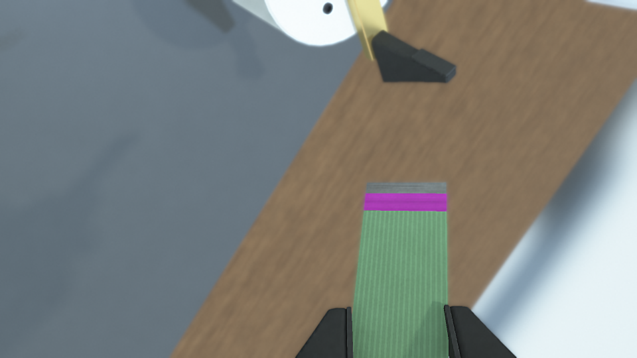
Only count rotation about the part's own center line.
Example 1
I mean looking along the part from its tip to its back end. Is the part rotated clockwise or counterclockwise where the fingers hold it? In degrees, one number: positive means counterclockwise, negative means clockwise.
-8
